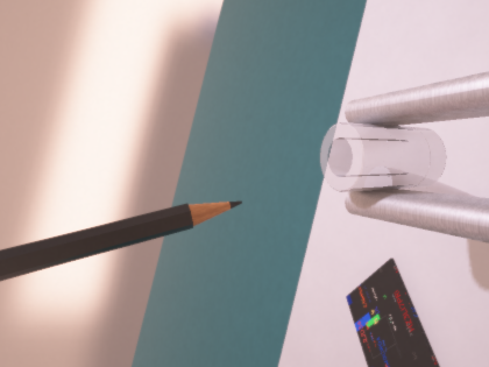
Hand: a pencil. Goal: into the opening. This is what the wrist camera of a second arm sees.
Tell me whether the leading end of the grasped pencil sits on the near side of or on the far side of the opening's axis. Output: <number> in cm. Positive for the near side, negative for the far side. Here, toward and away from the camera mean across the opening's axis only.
-6.33

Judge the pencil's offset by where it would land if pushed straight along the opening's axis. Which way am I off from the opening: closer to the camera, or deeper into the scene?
Deeper into the scene.

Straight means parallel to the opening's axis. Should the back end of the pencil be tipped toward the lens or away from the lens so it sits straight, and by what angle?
Toward the lens, 11°
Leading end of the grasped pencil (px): (241, 202)
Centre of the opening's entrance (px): (339, 157)
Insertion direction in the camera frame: [0.84, 0.00, 0.55]
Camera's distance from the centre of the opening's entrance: 11.0 cm
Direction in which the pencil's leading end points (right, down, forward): [0.90, -0.21, 0.37]
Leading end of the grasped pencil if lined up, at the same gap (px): (337, 157)
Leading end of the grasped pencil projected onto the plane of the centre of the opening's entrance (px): (244, 202)
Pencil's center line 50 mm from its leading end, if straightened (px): (105, 211)
